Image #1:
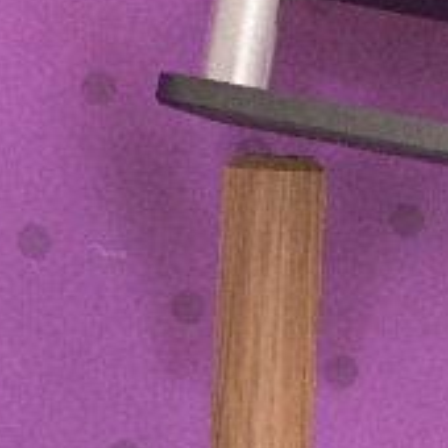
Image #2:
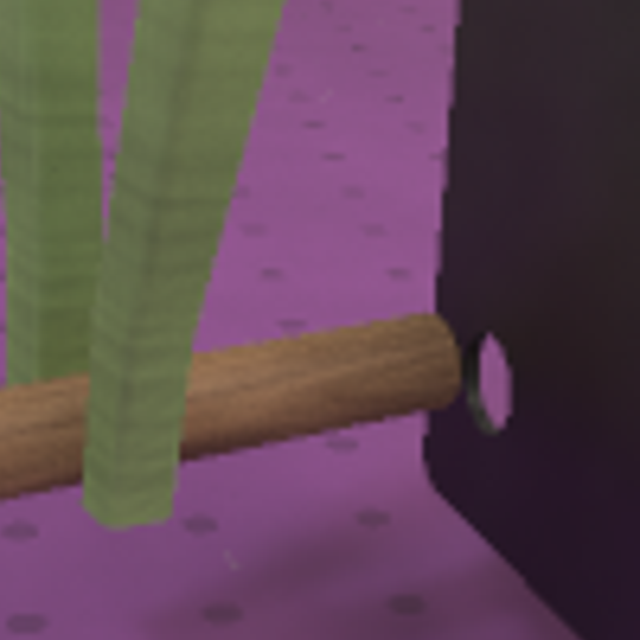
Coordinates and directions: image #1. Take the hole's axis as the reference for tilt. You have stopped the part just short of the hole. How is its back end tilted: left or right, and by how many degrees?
Right, 7°

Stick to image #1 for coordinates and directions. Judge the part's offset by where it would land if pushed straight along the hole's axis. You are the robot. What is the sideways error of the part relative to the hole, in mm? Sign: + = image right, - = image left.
-7.8 mm

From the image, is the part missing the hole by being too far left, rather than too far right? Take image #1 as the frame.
Yes
